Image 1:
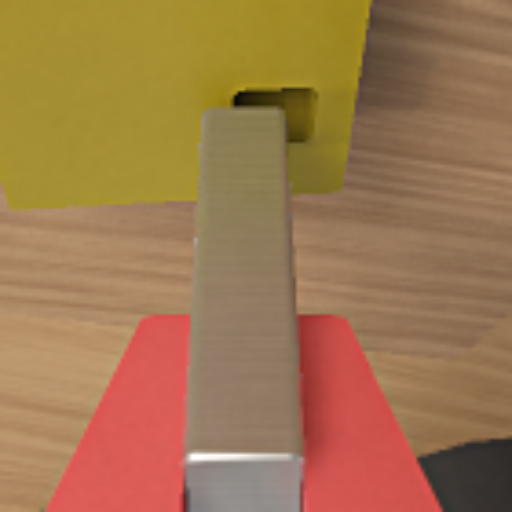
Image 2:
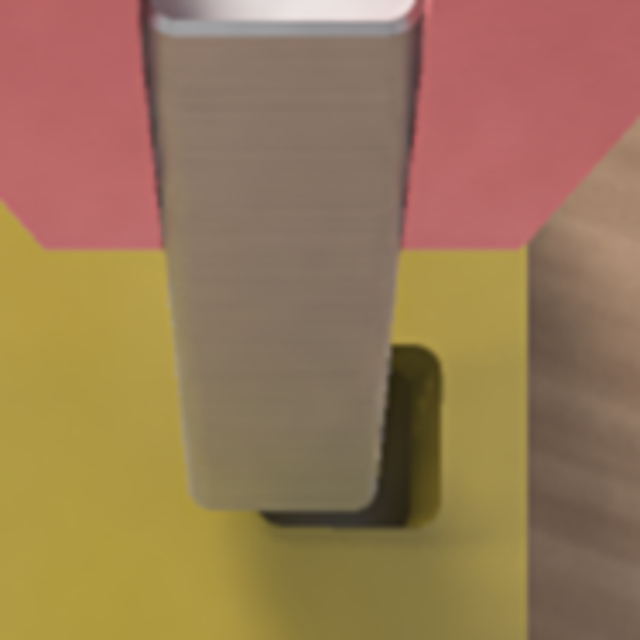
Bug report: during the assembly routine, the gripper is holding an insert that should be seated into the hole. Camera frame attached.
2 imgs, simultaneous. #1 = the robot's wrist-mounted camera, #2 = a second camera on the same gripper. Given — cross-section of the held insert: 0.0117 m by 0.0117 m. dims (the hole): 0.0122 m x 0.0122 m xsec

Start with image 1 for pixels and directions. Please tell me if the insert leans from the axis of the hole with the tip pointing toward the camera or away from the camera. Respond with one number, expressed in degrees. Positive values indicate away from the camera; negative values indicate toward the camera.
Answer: 17
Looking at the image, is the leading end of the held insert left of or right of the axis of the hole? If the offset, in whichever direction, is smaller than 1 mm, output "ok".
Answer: Left
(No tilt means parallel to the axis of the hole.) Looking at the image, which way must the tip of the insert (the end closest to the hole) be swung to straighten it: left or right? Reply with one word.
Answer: left
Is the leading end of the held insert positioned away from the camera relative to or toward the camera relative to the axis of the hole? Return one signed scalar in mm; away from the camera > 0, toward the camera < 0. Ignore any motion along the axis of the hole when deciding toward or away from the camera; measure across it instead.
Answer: -0.7
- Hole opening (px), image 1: (273, 117)
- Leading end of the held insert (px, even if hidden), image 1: (243, 140)
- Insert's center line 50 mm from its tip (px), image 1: (243, 410)
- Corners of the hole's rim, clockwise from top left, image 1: (231, 91), (318, 86), (312, 142), (231, 146)
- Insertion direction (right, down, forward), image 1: [-0.08, -0.83, 0.55]
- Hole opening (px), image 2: (348, 435)
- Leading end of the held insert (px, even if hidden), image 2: (282, 425)
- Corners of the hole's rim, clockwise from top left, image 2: (256, 340), (442, 344), (441, 530), (254, 527)
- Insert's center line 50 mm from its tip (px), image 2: (282, 34)
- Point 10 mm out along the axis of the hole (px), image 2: (365, 423)
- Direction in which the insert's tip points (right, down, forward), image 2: [0.02, 0.40, 0.92]
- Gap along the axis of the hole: 4.2 mm
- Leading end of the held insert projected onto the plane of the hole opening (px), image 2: (277, 430)
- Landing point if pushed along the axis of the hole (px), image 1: (241, 118)
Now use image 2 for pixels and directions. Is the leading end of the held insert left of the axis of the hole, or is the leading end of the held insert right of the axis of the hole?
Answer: Left
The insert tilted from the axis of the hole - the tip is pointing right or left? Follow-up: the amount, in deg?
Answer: Right, 4°
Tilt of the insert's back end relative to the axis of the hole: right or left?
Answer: Left
